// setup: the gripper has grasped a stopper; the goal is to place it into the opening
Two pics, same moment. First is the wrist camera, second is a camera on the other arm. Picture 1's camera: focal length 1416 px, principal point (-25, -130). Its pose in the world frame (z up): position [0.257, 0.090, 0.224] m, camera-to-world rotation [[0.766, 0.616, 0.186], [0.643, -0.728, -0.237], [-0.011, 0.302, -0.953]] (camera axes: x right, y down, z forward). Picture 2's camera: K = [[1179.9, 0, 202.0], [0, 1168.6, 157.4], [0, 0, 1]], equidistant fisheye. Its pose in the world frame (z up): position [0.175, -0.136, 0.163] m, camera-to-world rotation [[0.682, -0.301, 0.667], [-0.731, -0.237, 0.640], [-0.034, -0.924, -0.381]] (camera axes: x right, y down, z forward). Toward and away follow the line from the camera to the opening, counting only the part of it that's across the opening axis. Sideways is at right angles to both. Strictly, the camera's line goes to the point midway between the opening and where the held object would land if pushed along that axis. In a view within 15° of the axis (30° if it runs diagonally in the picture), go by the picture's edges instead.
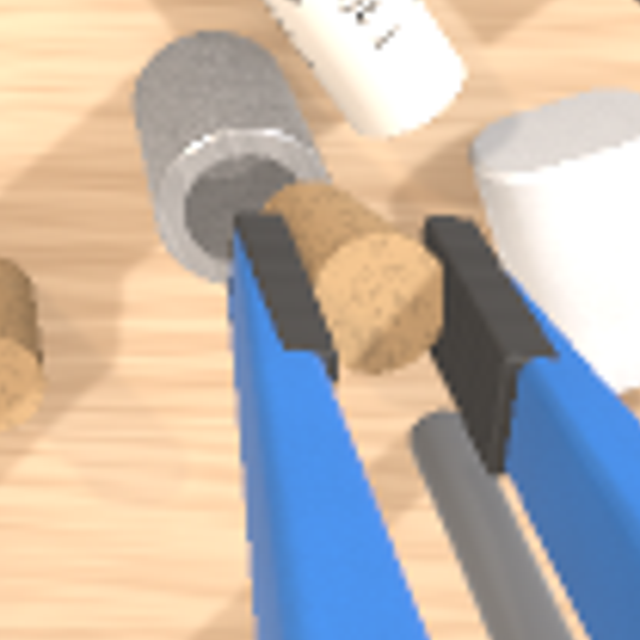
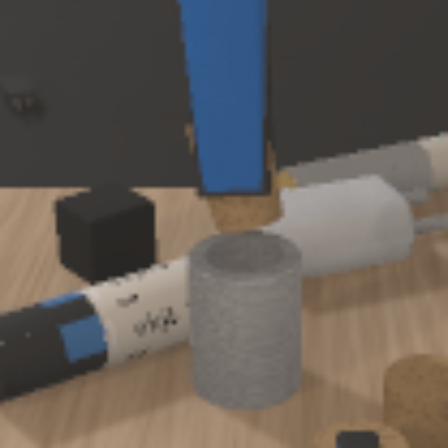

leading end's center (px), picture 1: (308, 235)
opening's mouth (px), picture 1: (245, 210)
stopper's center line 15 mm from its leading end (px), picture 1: (348, 274)
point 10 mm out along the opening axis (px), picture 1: (257, 247)
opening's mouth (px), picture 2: (244, 254)
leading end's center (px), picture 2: (249, 220)
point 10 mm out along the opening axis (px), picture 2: (243, 216)
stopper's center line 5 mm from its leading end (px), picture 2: (244, 201)
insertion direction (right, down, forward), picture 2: [0.03, 0.92, 0.38]
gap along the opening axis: 4.9 mm
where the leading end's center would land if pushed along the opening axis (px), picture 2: (249, 238)
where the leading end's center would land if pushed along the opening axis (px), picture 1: (301, 217)

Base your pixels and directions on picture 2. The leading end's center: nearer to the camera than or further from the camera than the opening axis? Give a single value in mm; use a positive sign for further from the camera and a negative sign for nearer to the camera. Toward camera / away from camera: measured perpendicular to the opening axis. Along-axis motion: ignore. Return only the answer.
8.5

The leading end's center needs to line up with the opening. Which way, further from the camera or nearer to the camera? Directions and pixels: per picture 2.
nearer

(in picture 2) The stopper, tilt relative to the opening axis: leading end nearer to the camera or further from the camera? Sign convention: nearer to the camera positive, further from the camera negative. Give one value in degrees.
9

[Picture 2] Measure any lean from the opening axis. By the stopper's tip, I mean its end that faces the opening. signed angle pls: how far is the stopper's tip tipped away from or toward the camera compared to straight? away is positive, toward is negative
-9°

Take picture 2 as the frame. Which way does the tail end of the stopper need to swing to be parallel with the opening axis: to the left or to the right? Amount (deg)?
11° right
